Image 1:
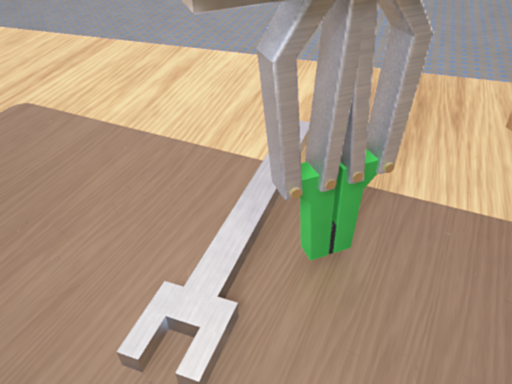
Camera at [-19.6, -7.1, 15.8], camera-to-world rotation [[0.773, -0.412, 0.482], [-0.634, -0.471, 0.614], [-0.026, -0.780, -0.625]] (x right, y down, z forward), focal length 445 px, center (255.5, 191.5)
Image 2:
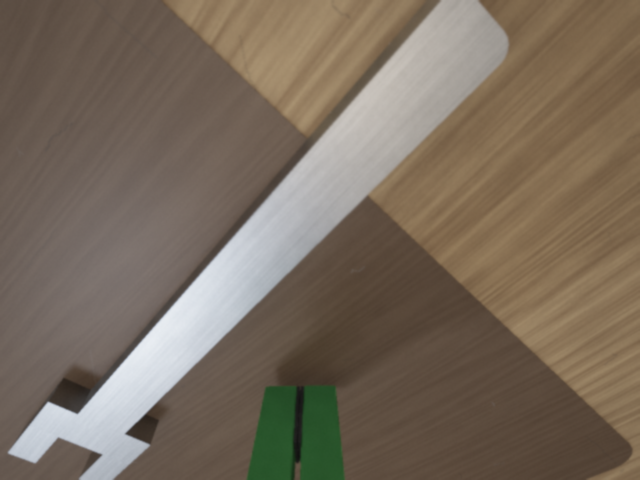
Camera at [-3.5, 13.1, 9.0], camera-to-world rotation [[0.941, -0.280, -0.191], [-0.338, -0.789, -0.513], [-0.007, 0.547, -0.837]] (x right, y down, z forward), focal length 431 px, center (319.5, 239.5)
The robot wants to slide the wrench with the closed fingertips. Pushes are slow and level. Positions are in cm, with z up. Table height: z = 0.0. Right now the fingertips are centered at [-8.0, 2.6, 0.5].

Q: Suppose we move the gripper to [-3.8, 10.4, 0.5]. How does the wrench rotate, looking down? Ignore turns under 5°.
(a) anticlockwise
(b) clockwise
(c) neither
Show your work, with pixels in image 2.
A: The push goes from [301, 396] to [353, 118].
In image 2, it goes mostly up.
The center of mass is at [185, 328].
The push's line passes right of the center of mass.
Pushing up, right of the center of mass, turns it counterclockwise.
Answer: a

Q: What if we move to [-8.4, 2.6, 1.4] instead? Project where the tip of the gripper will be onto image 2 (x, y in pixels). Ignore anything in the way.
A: [287, 426]

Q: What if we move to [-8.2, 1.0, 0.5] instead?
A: [310, 427]
